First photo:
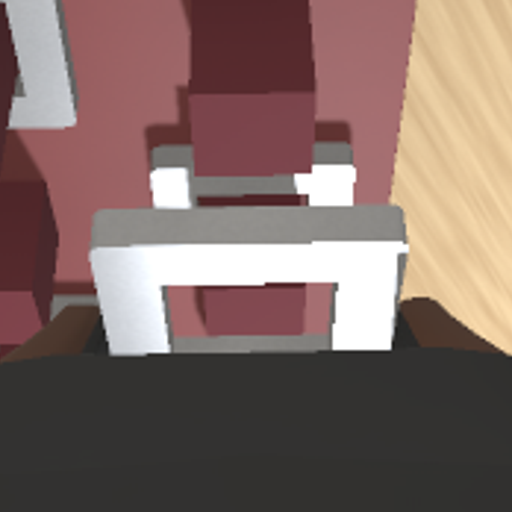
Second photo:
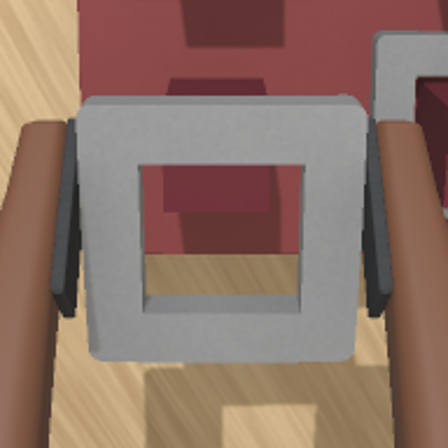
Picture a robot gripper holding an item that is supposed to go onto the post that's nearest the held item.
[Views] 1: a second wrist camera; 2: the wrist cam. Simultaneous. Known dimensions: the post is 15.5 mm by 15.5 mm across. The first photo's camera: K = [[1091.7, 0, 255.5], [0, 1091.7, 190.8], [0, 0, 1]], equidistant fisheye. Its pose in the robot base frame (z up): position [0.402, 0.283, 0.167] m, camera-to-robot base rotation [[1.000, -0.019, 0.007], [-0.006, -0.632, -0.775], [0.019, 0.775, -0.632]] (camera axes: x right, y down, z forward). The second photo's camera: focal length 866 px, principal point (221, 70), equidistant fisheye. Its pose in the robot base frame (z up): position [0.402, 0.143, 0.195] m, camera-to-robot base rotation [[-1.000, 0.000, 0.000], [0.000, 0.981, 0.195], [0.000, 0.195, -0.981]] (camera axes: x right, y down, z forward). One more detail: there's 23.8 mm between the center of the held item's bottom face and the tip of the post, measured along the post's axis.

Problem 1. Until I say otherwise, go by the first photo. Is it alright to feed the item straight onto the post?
Yes. It's lined up and straight, so slide it straight on.
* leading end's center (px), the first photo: (249, 292)
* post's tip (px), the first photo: (253, 136)
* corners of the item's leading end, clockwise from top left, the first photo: (91, 207), (405, 201), (378, 360), (123, 365)
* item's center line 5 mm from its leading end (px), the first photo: (250, 330)
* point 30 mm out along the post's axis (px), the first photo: (257, 341)
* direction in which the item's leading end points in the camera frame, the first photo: [-0.02, -0.77, 0.63]
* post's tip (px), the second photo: (216, 162)
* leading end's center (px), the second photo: (221, 225)
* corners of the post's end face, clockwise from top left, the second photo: (161, 109), (270, 109), (268, 212), (163, 211)
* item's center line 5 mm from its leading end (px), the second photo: (221, 242)
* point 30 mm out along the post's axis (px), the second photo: (214, 242)
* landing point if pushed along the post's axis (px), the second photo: (221, 164)
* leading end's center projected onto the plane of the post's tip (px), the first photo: (246, 134)
